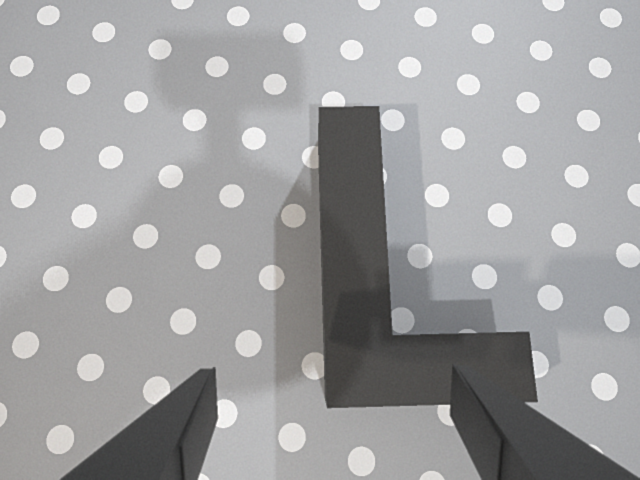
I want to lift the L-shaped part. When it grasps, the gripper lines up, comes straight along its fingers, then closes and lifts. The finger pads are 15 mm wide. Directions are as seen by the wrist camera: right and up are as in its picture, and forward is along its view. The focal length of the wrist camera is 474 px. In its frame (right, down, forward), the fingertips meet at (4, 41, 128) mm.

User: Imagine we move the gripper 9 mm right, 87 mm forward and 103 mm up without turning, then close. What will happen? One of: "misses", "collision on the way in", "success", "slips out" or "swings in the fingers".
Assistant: success
